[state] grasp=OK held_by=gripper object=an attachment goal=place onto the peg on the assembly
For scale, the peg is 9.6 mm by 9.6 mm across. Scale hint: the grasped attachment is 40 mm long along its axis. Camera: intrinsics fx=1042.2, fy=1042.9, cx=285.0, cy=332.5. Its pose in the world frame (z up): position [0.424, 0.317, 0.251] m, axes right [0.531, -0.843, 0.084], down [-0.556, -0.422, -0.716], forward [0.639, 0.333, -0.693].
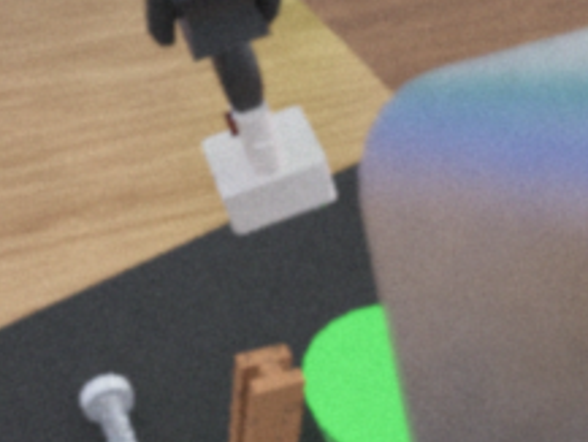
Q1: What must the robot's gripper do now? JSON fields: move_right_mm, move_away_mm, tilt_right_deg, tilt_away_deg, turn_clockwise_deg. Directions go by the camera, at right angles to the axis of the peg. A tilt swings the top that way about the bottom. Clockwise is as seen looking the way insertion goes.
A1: {"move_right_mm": 2.6, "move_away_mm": -12.1, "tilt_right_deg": 18, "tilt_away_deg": 3, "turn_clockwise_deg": -8}
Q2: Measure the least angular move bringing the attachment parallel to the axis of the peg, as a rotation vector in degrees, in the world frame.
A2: [15, 11, 0]
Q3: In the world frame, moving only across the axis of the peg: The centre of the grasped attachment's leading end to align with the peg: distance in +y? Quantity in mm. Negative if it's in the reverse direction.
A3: -8.1
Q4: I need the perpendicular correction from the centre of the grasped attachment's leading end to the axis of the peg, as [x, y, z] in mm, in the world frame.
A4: [-9.4, -8.1, 0.0]
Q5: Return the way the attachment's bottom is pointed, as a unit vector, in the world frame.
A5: [0.19, -0.25, -0.95]
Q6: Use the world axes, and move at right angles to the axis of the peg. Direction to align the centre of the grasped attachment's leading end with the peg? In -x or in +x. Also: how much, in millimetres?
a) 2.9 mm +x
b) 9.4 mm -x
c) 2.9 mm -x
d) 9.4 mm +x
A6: b
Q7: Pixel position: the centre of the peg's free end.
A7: (270, 368)
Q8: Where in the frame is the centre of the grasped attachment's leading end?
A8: (274, 188)
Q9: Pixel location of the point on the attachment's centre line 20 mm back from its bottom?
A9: (242, 88)
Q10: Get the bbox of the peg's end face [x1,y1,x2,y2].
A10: [236, 345, 306, 391]
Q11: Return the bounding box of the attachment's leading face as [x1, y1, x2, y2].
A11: [214, 143, 337, 237]
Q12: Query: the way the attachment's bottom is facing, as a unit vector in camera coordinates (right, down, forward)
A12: [0.24, 0.68, 0.70]
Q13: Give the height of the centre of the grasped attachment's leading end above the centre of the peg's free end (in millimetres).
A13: 30.3
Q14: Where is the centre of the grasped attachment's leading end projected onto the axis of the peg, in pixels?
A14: (285, 235)
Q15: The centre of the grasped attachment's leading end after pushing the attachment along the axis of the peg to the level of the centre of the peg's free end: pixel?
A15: (261, 320)
